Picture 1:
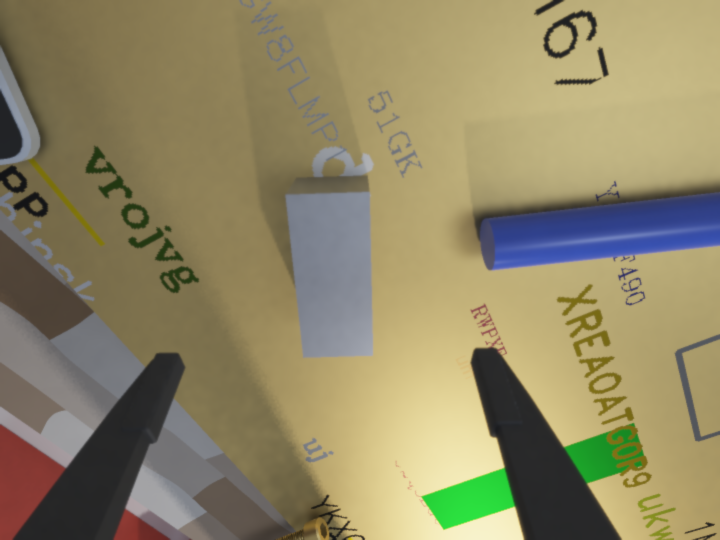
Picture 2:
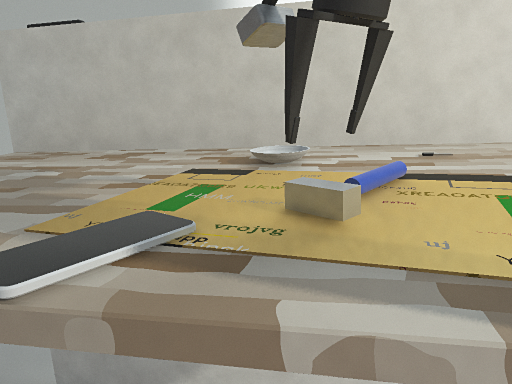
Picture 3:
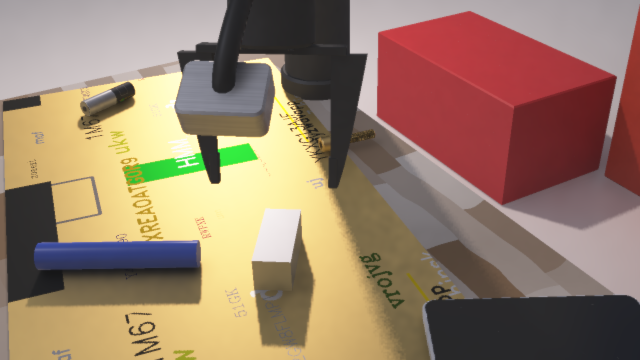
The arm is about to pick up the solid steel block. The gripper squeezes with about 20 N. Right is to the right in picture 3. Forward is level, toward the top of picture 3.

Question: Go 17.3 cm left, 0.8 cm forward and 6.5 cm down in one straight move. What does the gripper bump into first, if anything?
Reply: The rod
